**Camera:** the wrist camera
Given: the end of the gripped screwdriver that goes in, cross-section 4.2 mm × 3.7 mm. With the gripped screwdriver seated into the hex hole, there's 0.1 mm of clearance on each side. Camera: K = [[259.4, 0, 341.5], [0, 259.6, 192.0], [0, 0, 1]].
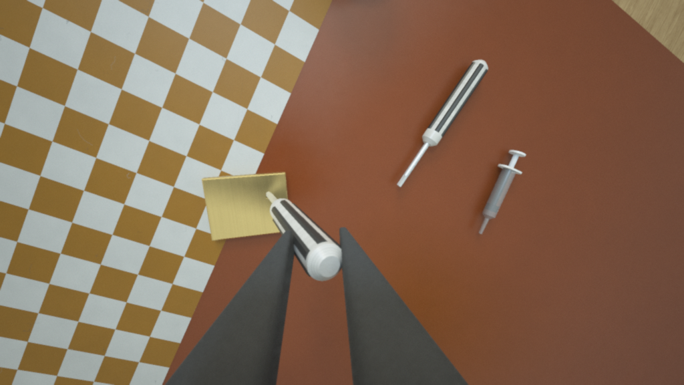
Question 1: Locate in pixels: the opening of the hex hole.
[268, 196]
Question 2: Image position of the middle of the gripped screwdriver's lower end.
[268, 194]
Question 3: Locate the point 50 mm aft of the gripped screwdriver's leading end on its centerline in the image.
[284, 212]
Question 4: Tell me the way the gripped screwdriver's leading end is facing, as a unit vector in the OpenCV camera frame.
[-0.42, -0.20, 0.88]
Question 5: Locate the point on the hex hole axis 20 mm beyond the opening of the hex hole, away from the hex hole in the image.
[267, 202]
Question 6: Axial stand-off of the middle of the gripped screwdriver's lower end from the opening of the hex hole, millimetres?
Unclear when looking along the axis: about 0 to 15 mm. A side view would settle it.
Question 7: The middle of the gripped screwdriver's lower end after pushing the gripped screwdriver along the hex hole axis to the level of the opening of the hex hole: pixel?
[268, 193]
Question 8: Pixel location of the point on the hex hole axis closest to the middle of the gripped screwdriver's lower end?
[268, 196]
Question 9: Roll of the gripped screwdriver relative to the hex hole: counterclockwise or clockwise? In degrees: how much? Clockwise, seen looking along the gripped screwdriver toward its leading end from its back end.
Can't tell exactly from this view: somewhere between 19° clockwise and 23° counterclockwise. I'd look again from closer, or from another side.
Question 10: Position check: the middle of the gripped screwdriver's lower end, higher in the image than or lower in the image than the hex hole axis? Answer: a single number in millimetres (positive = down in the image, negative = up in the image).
-1.9
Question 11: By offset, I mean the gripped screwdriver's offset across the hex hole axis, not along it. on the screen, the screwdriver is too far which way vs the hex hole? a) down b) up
b
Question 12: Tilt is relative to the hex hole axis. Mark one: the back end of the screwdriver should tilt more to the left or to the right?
left
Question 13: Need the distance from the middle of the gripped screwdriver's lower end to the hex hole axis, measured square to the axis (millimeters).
1.9 mm
